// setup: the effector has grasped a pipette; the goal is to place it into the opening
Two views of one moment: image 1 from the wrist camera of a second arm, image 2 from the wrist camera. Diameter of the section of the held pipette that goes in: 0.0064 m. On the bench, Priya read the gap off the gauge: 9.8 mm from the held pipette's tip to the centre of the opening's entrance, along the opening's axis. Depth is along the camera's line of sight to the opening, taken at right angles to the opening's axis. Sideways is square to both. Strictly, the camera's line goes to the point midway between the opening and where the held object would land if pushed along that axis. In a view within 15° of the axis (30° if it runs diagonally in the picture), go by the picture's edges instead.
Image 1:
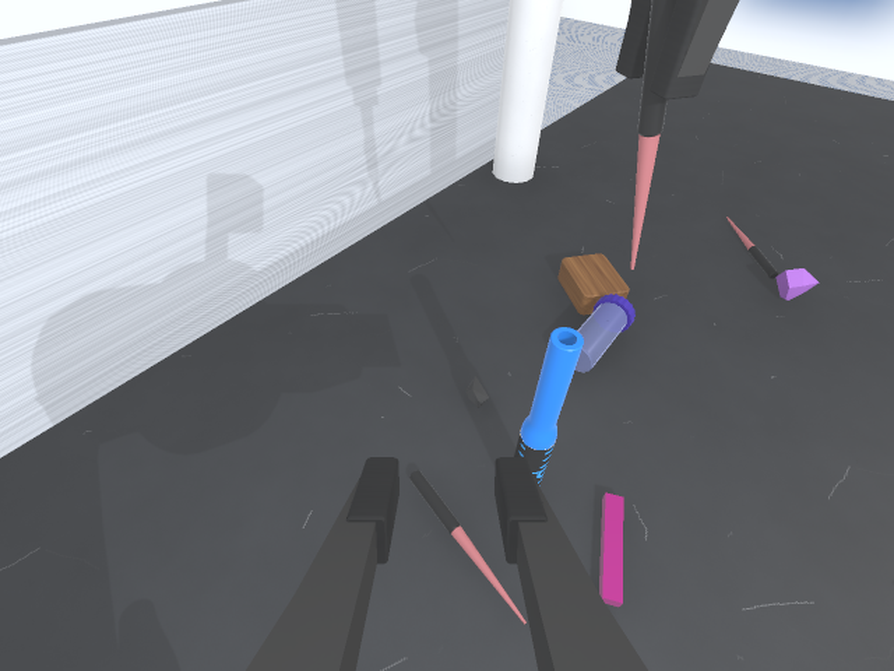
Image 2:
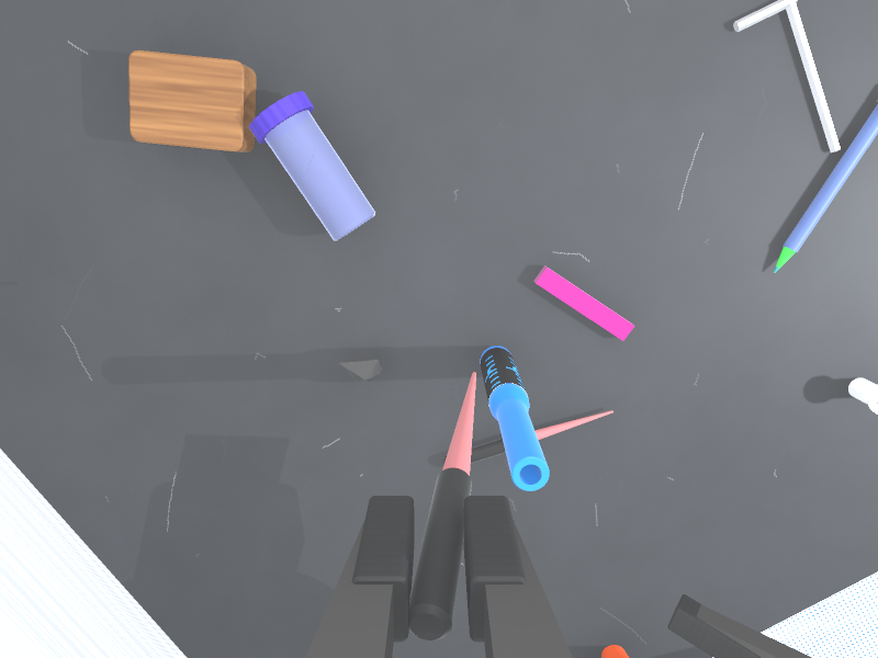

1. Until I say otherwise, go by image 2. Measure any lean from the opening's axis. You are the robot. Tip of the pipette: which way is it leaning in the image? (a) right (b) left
a
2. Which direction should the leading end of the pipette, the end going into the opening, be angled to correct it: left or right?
left
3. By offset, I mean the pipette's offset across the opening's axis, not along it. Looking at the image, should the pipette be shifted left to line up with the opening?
No
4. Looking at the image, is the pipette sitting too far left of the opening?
Yes
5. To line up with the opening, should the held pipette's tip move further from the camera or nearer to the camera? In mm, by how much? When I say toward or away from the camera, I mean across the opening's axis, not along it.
Further, 41.4 mm
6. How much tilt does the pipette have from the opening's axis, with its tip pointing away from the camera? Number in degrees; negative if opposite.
-6
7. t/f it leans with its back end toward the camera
false
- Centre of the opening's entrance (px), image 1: (567, 338)
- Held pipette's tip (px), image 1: (632, 268)
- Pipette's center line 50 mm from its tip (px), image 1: (648, 143)
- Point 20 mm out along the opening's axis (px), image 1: (579, 298)
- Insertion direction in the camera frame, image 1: [-0.02, 0.69, 0.72]
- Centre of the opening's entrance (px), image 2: (530, 474)
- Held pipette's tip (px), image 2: (474, 373)
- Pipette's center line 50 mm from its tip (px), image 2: (456, 471)
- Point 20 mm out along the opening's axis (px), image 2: (540, 506)
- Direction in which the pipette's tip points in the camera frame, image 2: [0.13, -0.37, 0.92]
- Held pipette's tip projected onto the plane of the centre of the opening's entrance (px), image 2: (472, 364)
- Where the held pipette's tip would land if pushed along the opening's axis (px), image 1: (625, 287)
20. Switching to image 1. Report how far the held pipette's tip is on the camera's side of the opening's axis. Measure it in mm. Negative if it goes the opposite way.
-39.9
